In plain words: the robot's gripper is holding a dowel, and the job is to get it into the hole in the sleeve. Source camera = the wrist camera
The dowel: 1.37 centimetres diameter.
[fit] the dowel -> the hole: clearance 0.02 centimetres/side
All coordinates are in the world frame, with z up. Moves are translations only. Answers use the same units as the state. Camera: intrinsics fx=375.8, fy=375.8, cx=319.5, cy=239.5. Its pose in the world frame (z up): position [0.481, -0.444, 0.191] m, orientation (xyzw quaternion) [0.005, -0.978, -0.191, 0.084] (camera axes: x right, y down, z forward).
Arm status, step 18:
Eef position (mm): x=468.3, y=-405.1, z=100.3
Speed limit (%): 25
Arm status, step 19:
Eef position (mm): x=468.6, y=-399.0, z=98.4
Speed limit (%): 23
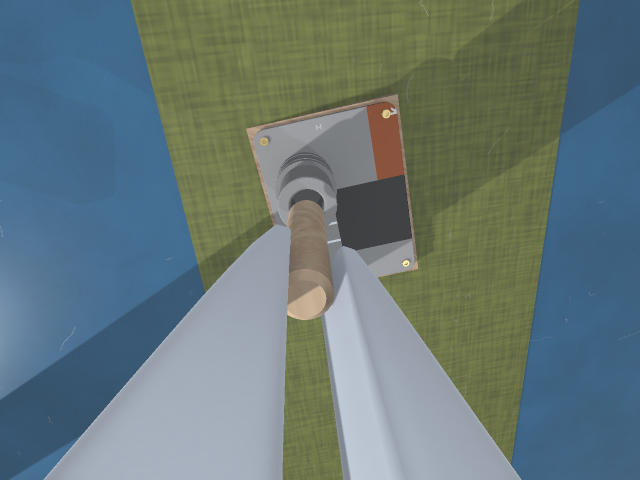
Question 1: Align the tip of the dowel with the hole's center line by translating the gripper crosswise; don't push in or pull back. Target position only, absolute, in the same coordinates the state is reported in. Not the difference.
x=467.9, y=-399.5, z=98.5
